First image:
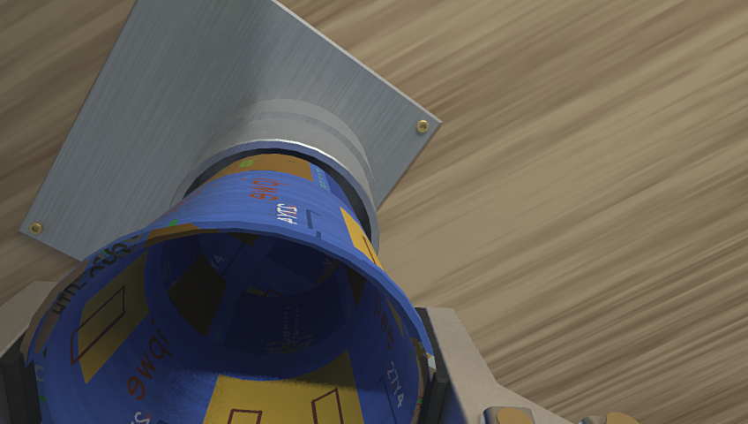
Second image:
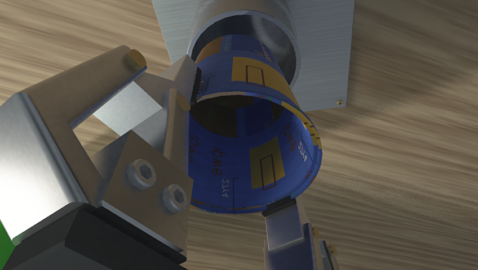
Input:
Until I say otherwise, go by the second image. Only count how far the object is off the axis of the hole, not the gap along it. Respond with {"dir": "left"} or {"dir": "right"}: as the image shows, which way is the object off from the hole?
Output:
{"dir": "left"}

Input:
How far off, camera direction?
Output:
2.7 mm too far from the camera.
